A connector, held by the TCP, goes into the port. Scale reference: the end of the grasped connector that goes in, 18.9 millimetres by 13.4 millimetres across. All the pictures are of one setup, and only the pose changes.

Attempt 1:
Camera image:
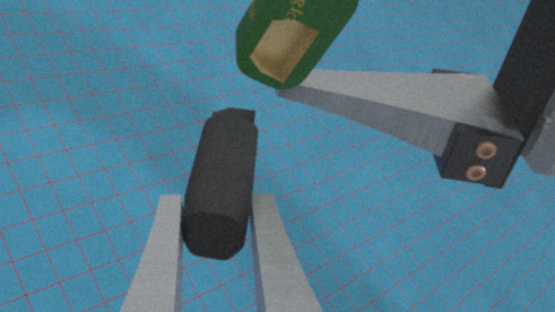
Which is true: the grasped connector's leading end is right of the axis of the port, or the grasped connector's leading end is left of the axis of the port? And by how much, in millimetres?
17.3 mm left
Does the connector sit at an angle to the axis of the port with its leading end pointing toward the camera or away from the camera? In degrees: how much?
6° away
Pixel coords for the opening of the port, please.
[281, 48]
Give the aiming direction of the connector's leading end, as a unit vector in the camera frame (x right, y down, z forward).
[0.20, -0.54, 0.82]
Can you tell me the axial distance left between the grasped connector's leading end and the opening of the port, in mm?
7.4

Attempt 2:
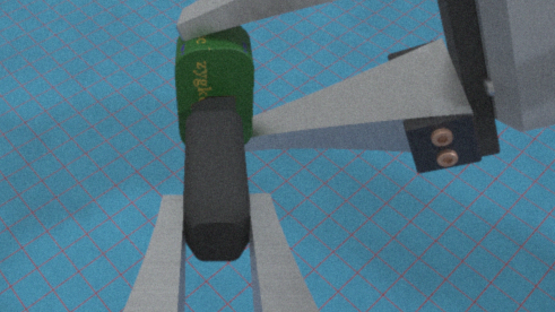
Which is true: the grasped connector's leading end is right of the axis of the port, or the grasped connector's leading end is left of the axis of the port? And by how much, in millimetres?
0.0 mm
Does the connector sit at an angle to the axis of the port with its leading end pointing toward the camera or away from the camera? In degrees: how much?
0°
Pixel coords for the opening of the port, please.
[213, 120]
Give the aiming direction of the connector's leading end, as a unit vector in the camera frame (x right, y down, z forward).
[0.05, -0.65, 0.76]
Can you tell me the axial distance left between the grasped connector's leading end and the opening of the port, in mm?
0.2
